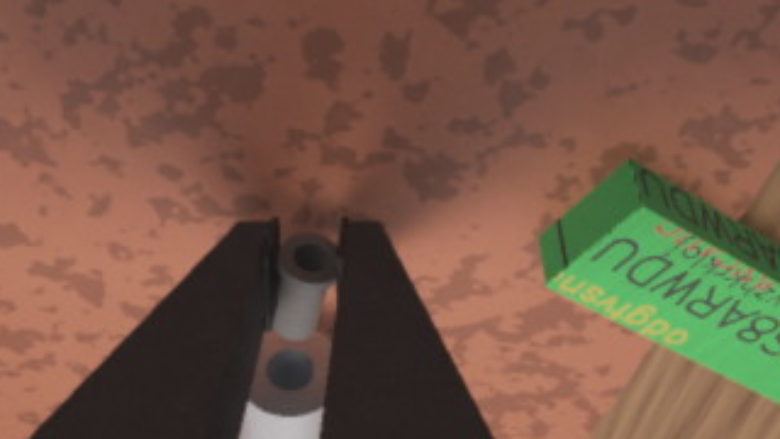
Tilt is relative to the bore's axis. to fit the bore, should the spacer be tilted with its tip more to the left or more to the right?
right
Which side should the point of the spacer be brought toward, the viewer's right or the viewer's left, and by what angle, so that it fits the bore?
The viewer's right, 7°
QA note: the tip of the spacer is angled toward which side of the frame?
Left
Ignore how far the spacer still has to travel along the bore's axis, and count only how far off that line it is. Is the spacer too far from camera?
Yes
